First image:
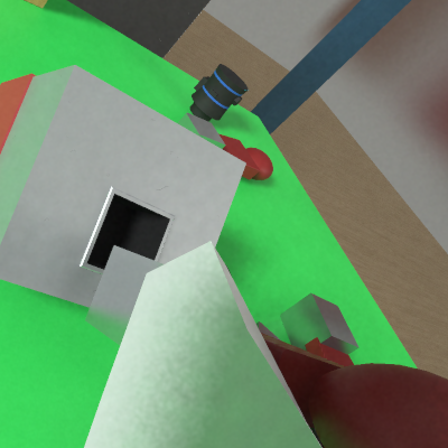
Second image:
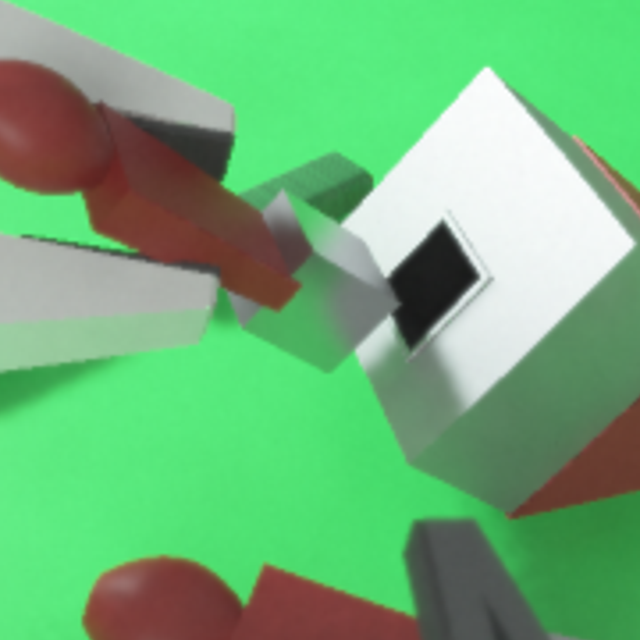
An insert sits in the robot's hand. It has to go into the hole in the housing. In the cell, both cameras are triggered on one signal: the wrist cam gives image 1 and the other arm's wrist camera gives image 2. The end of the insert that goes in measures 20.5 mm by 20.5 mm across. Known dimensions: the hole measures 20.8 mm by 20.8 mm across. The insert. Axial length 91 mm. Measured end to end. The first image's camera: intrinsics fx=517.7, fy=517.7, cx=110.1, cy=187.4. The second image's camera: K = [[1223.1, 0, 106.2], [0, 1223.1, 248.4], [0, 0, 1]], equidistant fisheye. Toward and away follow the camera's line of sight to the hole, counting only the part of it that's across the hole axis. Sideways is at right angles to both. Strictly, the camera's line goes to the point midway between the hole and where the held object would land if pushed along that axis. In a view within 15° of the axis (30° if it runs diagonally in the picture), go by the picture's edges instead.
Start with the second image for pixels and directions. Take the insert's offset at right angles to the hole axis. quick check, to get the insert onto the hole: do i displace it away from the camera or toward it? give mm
toward the camera, 5 mm

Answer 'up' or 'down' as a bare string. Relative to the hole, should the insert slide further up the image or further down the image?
up

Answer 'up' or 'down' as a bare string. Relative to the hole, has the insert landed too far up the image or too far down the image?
down

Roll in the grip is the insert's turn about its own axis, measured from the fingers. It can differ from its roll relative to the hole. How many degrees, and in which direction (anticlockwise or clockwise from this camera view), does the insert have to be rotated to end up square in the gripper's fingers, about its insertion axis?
29°, clockwise

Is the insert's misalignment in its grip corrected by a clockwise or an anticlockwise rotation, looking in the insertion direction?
Clockwise

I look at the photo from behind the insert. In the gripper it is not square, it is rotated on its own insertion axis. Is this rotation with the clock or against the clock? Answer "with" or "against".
against
